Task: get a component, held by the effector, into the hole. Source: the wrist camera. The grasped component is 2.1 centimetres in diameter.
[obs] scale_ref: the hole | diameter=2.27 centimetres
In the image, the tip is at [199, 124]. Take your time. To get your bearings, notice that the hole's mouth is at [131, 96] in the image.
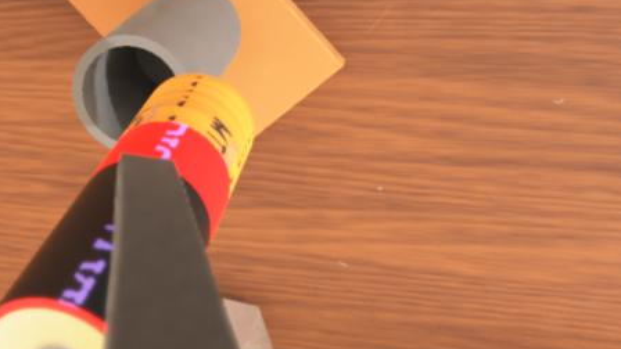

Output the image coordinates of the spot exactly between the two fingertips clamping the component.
[130, 246]
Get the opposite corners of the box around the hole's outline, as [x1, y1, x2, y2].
[82, 45, 181, 145]
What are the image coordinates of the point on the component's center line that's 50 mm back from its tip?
[112, 276]
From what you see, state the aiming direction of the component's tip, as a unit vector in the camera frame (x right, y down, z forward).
[0.31, -0.48, 0.82]
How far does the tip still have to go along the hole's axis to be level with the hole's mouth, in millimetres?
20.3 mm
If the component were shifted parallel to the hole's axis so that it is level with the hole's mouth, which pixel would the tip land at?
[221, 91]
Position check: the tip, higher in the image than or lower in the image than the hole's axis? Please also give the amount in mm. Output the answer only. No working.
higher, 3.3 mm
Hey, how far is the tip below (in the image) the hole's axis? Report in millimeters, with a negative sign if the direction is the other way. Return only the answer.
-3.3
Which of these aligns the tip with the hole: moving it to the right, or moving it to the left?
left
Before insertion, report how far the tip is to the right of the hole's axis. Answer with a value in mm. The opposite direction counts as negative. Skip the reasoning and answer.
19.7
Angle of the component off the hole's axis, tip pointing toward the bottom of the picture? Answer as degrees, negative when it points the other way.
-5
